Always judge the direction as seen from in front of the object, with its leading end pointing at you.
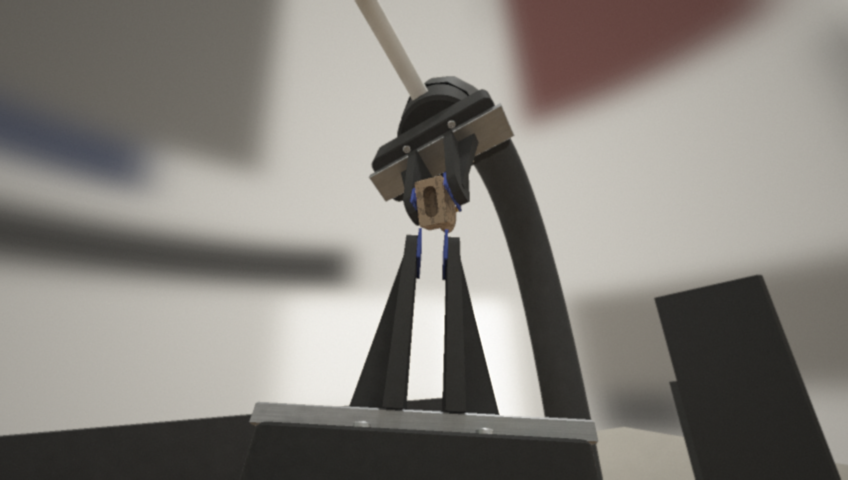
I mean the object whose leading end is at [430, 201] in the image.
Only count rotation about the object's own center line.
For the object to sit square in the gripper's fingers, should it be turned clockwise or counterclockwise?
counterclockwise
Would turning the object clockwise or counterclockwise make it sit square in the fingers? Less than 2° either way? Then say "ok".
counterclockwise
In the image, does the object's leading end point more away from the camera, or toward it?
toward
